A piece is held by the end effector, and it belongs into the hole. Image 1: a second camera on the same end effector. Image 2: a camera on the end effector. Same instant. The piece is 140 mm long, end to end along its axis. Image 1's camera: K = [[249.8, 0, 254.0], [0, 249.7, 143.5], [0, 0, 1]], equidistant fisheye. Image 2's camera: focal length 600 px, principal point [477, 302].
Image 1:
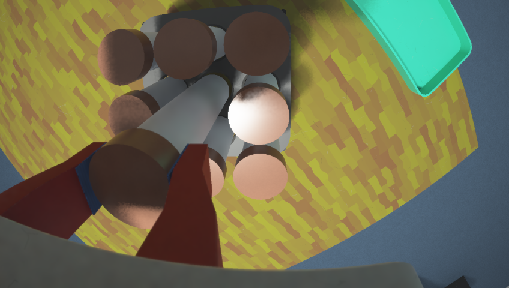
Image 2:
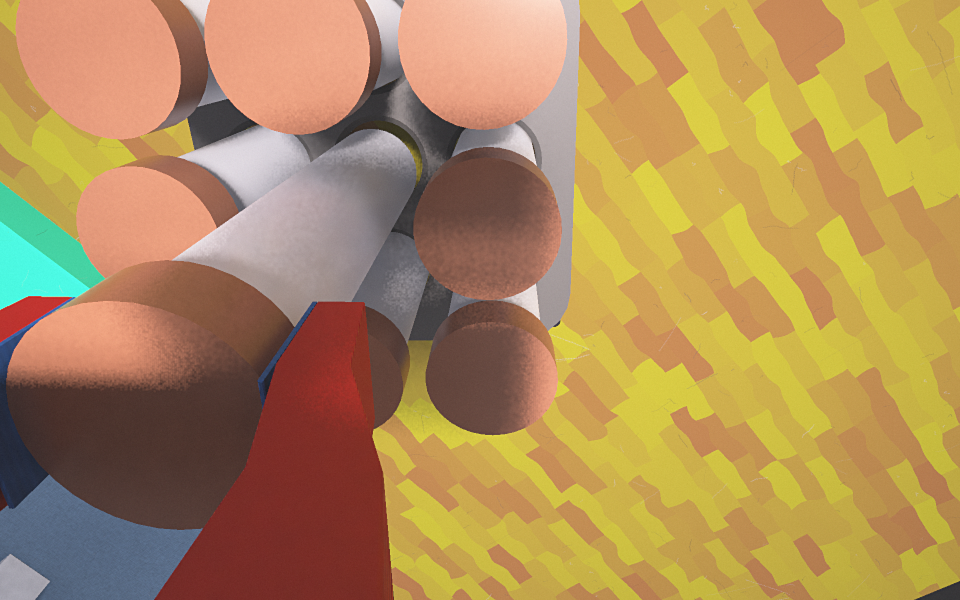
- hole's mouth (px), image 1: [214, 89]
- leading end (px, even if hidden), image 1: [212, 91]
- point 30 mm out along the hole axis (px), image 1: [207, 97]
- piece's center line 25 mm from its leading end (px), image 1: [205, 98]
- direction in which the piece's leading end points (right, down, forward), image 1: [0.04, -0.42, 0.91]
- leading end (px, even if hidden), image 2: [375, 171]
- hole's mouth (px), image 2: [380, 164]
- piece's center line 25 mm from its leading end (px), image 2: [358, 190]
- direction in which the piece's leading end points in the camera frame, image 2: [0.04, -0.42, 0.91]
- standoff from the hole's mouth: 9.1 mm
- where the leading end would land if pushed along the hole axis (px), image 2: [380, 165]
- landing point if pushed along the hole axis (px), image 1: [214, 88]
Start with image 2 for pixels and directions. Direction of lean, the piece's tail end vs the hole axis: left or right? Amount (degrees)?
0°
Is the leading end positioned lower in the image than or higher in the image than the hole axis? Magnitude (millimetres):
0.4 mm lower
